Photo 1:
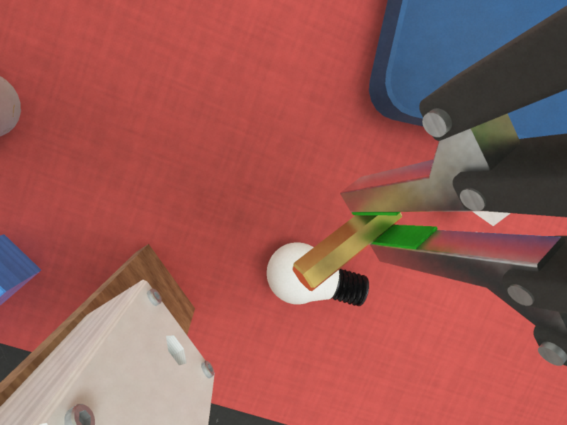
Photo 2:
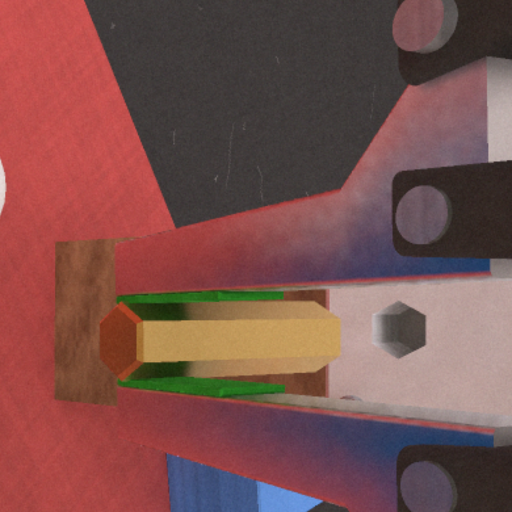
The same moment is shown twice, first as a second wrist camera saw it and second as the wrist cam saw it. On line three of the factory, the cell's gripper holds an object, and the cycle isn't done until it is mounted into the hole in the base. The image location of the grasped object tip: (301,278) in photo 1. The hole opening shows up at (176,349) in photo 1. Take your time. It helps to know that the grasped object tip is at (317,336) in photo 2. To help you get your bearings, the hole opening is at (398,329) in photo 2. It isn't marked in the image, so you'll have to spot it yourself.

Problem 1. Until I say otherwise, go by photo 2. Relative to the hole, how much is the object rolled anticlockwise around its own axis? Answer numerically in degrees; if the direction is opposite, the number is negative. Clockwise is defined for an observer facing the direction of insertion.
2
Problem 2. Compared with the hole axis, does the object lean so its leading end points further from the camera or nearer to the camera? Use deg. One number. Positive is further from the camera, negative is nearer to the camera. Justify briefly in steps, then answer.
If it were straight, the object would be seen about 25° from end-on
It's seen about 41° from end-on
Its tail end leans 41 - 25 = 16° further from the camera, so its leading end points nearer to the camera
Answer: -16
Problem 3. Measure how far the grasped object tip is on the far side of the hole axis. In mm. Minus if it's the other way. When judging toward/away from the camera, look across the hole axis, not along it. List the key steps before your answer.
Photo 2: leading end at (317,336), hole at (398,329)
Photo 1: leading end at (301,278), hole at (176,349)
Let g be the gap along the axis, d the offset away from photo 2's camera, and s the offset downward in photo 2
s ≈ 0.4 mm
In photo 2 it looks 10.1 mm out along the axis: 0.35 g + 0.94 d = 10.1
In photo 1 it looks 36.3 mm out along the axis: 0.92 g + 0.35 d - 0.16 s = 36.3
Solving: g = 41.3 mm, d = -4.6 mm
Answer: -4.6
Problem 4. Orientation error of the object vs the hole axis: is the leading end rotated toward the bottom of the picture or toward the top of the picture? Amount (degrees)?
1 degree down
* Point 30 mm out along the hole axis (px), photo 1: (265,293)
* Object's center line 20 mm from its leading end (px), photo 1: (354,236)
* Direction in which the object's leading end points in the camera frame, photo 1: [-0.78, 0.56, -0.28]
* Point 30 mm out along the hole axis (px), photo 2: (320,333)
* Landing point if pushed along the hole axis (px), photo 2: (428,330)
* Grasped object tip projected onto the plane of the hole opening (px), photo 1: (173,359)
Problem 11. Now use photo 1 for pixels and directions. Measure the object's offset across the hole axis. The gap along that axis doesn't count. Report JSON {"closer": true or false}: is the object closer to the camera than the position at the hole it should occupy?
{"closer": true}
